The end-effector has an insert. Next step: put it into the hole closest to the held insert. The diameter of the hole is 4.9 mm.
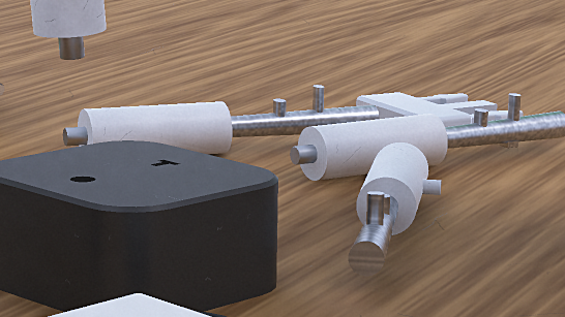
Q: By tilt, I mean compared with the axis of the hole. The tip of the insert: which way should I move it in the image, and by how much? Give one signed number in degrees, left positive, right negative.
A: 4.4°

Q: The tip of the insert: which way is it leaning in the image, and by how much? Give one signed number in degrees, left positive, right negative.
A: -4.4°

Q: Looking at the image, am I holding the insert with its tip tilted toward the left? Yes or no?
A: No

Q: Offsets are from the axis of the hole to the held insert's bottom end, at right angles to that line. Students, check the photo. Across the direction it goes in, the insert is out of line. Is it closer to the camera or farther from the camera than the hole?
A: Closer

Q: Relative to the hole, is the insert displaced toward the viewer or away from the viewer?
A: Toward the viewer

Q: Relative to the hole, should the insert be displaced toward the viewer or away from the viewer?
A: Away from the viewer

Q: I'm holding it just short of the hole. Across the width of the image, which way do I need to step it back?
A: To the right.

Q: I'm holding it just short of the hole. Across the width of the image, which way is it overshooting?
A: To the left.
